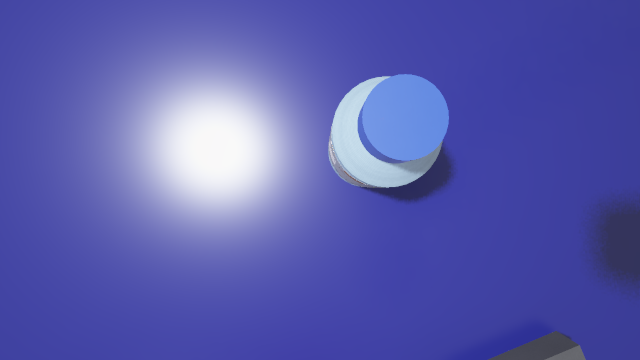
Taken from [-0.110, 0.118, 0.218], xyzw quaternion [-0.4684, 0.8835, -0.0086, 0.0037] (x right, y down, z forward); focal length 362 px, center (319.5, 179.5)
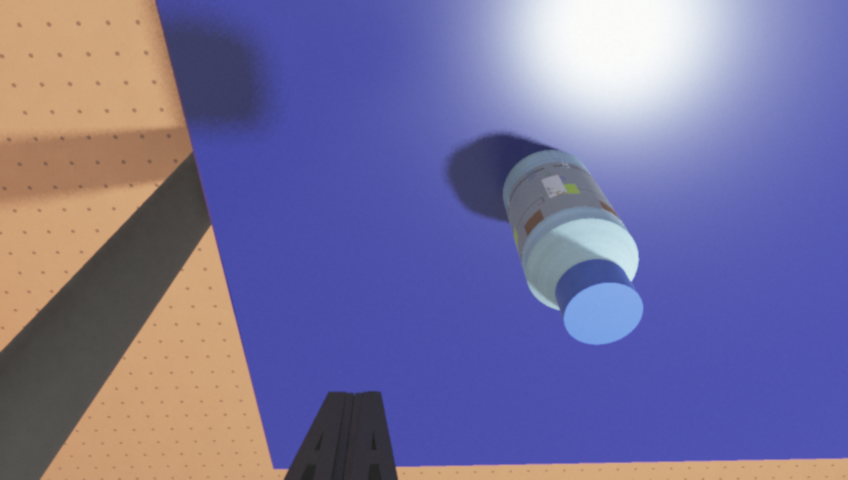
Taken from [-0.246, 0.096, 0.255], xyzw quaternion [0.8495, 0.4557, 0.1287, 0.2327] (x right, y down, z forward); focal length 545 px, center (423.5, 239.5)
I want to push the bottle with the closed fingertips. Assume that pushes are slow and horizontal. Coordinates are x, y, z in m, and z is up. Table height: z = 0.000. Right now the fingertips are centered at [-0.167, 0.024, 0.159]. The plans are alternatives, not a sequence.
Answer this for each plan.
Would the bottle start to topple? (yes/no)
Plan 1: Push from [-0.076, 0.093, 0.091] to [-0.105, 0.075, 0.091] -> yes
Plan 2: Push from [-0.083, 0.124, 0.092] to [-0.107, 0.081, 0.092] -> yes
